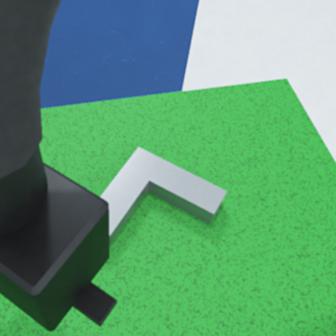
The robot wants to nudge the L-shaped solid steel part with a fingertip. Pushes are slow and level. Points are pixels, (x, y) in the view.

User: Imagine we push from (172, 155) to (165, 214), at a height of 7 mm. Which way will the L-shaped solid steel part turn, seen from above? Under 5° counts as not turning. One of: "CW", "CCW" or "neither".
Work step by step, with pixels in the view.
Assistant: In the view, it goes mostly down.
The center of mass is at (148, 193).
The push's line passes right of the center of mass.
Pushing down, right of the center of mass, turns it clockwise.
Answer: CW
